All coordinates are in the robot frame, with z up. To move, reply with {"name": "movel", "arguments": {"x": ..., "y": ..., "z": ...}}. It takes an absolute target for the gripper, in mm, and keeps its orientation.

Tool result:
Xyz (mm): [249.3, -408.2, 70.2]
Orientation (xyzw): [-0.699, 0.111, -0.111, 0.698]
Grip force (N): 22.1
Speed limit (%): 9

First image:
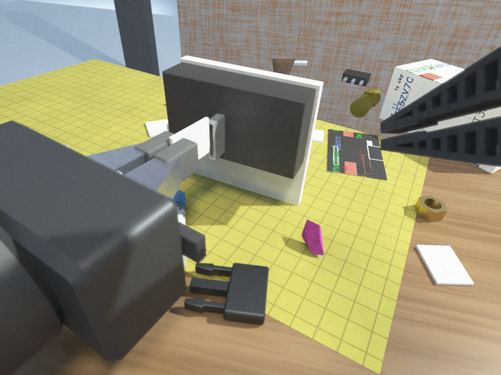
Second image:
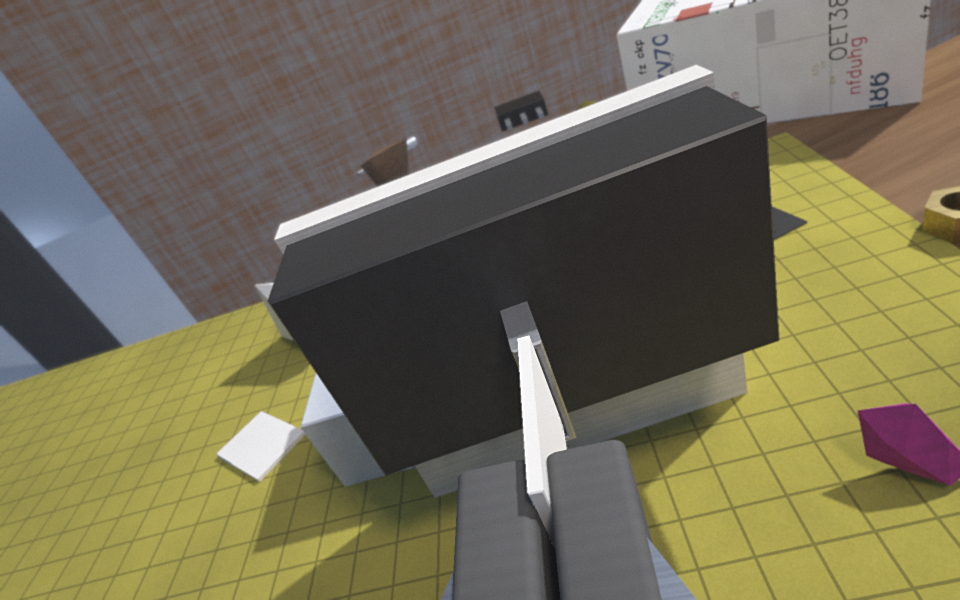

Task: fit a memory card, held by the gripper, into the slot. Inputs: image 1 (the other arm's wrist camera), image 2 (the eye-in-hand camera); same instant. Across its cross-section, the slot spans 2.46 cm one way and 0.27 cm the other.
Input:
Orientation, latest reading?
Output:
[-0.699, 0.111, -0.111, 0.698]
